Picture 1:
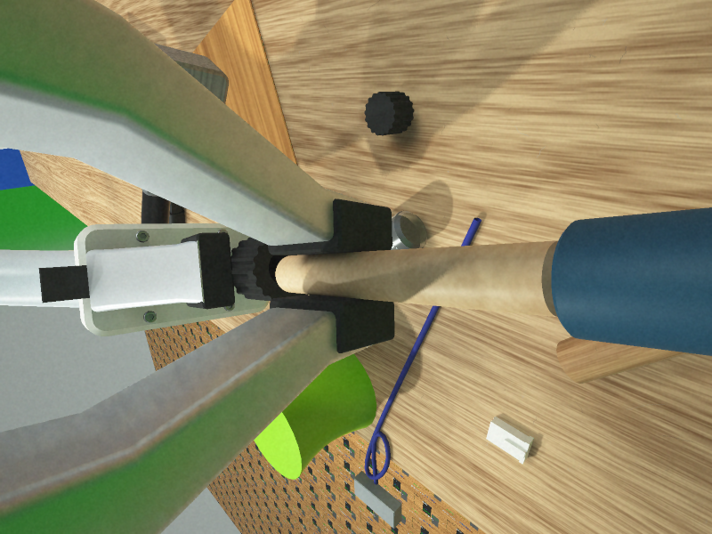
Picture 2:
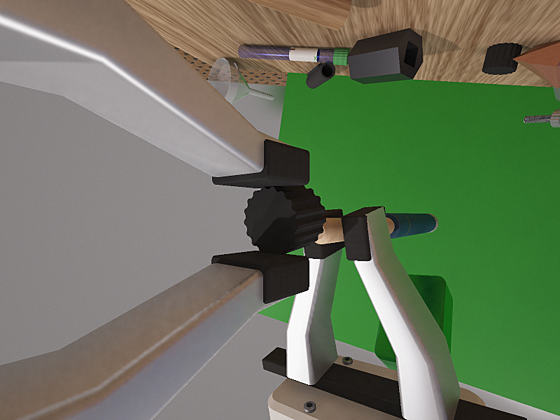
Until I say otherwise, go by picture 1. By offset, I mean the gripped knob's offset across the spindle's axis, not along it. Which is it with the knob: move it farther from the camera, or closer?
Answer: Move it closer to the camera, 5.3 mm.
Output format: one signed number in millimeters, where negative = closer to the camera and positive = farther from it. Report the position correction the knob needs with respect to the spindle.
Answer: -5.3
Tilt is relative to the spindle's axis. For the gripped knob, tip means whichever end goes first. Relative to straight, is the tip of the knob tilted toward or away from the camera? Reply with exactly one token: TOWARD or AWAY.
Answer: AWAY
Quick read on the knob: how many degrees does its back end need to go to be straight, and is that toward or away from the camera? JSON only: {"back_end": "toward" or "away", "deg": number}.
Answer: {"back_end": "away", "deg": 7}
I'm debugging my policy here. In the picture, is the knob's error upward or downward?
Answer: Upward
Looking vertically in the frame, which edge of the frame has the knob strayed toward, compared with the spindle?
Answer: The top edge
